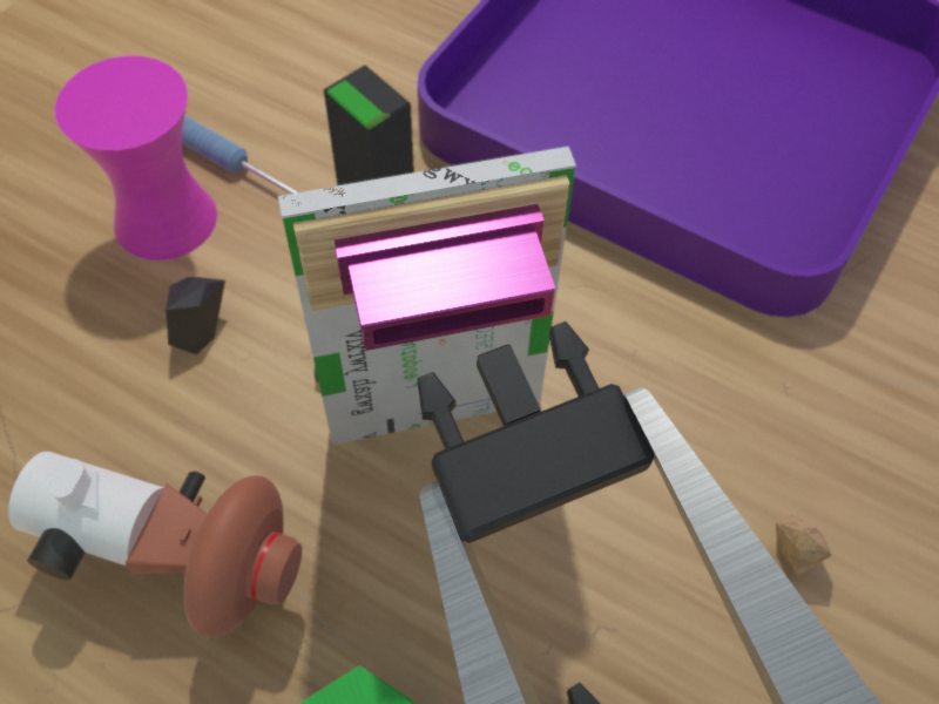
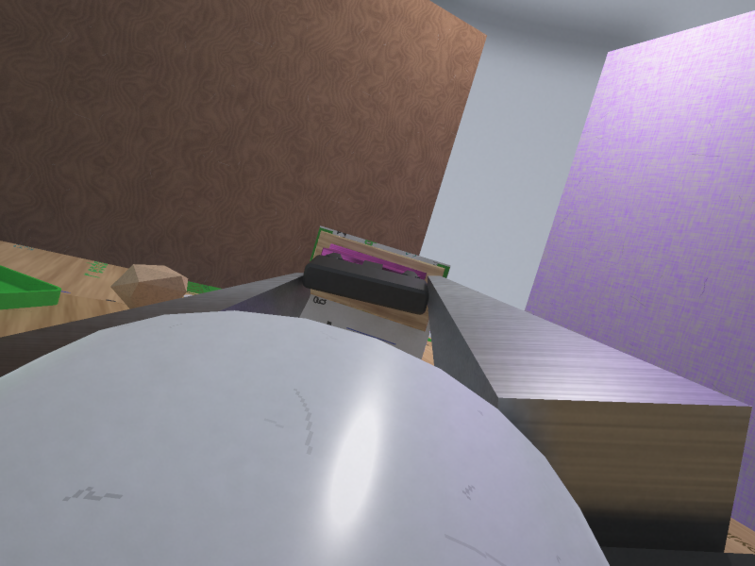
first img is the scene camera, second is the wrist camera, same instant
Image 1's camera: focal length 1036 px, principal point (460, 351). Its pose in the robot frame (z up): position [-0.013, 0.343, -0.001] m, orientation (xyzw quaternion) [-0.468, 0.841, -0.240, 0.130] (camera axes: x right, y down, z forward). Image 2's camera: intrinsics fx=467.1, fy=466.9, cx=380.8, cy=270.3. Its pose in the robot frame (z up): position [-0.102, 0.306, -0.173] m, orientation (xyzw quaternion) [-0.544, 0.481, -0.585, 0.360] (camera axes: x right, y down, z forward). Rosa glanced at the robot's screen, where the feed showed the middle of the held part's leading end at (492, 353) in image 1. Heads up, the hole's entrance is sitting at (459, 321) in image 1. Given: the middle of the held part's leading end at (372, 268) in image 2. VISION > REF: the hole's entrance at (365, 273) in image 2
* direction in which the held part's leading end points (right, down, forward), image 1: [-0.38, -0.86, 0.34]
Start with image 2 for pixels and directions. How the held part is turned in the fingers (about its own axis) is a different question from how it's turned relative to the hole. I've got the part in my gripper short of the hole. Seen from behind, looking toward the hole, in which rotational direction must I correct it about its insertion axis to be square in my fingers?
Counter-clockwise
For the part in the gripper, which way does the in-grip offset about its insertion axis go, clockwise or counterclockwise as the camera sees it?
clockwise
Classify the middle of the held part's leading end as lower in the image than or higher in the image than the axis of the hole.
higher
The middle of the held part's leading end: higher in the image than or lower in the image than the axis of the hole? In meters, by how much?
higher, 0.0021 m
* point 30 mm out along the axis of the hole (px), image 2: (348, 274)
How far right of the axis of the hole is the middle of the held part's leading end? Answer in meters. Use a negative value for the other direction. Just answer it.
0.0050
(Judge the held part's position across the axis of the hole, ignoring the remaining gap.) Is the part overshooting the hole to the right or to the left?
right
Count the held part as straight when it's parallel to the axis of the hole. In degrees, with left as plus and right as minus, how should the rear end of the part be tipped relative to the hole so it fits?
+7°
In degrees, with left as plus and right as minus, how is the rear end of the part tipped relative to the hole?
-7°
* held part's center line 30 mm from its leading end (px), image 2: (366, 287)
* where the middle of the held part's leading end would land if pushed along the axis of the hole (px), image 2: (377, 268)
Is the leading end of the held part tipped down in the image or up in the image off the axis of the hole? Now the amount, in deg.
up, 12 degrees
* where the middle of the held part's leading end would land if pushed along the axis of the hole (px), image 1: (479, 308)
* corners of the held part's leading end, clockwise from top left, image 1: (416, 377), (566, 320), (564, 330), (417, 386)
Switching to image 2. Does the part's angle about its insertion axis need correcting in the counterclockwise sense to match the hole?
No.
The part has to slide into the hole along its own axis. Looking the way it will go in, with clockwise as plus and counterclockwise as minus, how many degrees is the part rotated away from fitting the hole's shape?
-3°
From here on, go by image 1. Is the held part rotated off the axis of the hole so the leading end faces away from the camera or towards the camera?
towards
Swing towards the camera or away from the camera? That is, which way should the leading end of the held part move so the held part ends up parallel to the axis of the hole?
away
